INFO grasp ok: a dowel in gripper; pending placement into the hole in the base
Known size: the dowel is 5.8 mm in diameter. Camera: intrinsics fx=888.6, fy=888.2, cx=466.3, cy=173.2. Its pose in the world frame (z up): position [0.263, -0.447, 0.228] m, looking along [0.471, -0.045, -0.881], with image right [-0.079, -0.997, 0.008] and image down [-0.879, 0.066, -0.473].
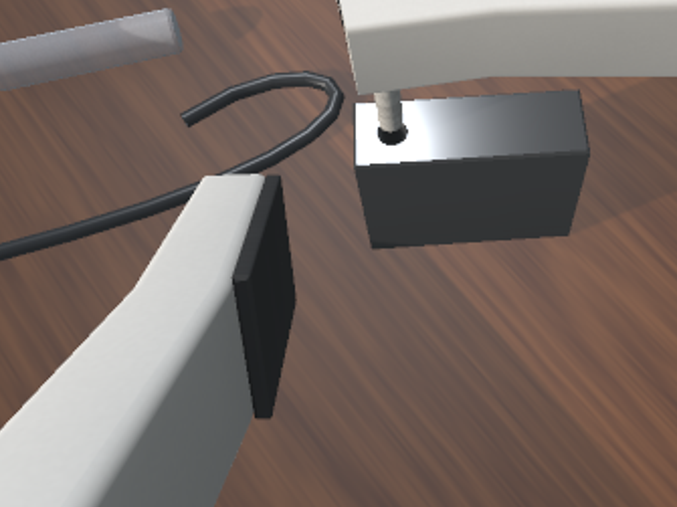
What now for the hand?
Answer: It's lined up and straight, so guide it straight in.

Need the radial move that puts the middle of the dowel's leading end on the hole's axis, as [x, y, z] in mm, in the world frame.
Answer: [0.0, 0.0, 0.0]

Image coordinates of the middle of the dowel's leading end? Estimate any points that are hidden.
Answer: (391, 122)

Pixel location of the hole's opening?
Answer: (392, 132)

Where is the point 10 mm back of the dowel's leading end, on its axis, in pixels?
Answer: (388, 99)

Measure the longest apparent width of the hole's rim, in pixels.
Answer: 26 px

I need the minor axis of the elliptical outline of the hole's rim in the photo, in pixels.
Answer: 22 px

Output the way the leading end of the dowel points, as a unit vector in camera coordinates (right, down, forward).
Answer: [-0.01, 0.47, 0.88]

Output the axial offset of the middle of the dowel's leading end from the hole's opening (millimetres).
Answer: 4.2 mm

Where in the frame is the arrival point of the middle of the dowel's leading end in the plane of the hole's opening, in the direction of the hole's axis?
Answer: (392, 132)
